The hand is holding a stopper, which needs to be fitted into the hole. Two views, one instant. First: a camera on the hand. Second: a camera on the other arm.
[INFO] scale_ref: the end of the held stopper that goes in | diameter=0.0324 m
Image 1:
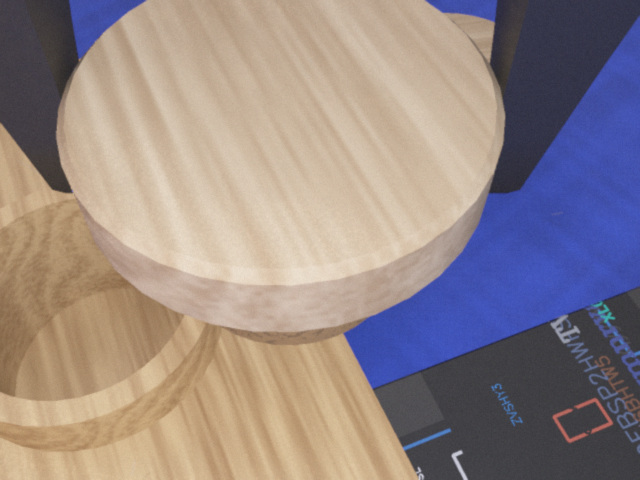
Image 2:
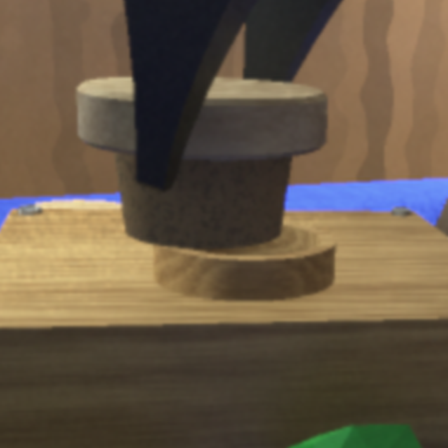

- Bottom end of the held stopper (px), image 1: (290, 246)
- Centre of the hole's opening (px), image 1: (72, 289)
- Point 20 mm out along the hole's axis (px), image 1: (25, 199)
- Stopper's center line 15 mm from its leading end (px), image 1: (286, 171)
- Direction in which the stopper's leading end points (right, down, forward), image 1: [0.00, 0.58, 0.81]
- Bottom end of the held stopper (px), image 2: (204, 230)
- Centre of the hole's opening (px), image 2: (245, 237)
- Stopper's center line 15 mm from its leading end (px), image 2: (204, 152)
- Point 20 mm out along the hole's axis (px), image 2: (247, 148)
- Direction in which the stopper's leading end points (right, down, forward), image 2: [-0.05, 0.97, 0.25]
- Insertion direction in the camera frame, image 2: [-0.05, 0.97, 0.24]
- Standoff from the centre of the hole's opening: 8.1 mm
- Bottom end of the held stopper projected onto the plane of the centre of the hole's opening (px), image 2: (203, 271)
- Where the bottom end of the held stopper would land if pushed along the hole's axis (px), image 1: (292, 279)
